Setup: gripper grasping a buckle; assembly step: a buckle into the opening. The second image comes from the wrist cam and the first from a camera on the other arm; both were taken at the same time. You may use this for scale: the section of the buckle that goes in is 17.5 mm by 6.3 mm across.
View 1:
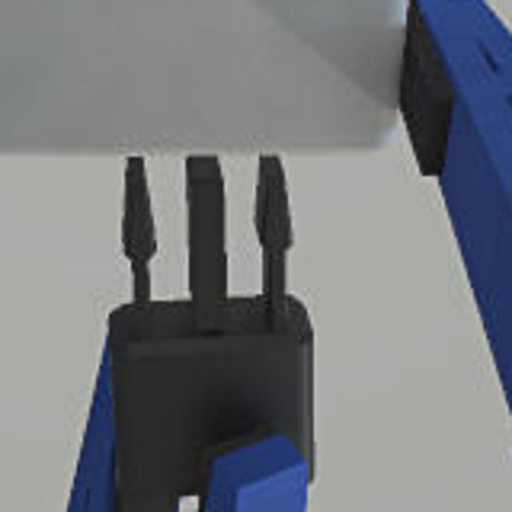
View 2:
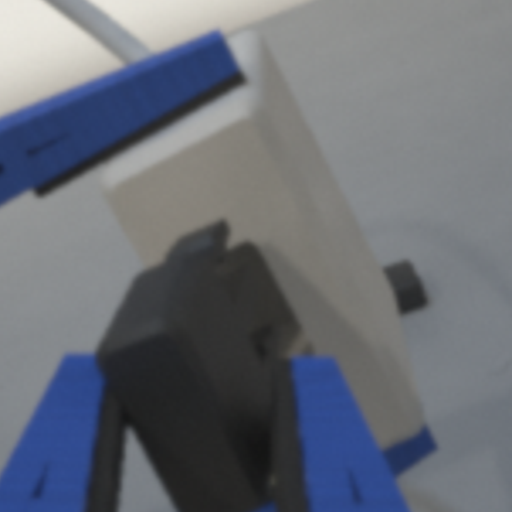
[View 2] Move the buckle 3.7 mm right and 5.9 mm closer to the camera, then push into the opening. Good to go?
No. That move goes the wrong way. Tilt the buckle's tail end 5.9 degrees right, pivoting on its leading end. Roll it 2.2 degrees counterclockwise, as seen from its tail end. Shift the buckle 3.7 mm right and 5.9 mm farther from the camera. Then guide it straight in.
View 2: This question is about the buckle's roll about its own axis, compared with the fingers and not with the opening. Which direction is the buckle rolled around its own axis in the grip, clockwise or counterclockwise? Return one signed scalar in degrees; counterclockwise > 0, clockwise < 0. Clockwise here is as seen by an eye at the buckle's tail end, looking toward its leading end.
27.1
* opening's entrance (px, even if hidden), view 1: (135,112)
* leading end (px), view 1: (204,165)
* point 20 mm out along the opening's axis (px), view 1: (135,277)
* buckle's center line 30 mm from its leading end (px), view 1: (211,417)
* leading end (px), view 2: (230,286)
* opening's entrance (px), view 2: (260,314)
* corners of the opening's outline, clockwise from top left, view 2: (197,264), (252,236), (322,363), (267,388)
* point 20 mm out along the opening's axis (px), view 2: (260,384)
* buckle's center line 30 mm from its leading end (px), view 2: (192,399)
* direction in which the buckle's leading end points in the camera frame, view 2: [0.14, -0.42, 0.90]
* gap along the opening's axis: 6.0 mm
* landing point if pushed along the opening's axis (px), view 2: (231,268)
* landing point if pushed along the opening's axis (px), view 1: (205,114)
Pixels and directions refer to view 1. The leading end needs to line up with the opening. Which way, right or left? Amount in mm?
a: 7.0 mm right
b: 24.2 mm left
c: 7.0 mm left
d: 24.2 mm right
c
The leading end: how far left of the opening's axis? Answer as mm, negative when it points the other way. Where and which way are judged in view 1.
-7.0
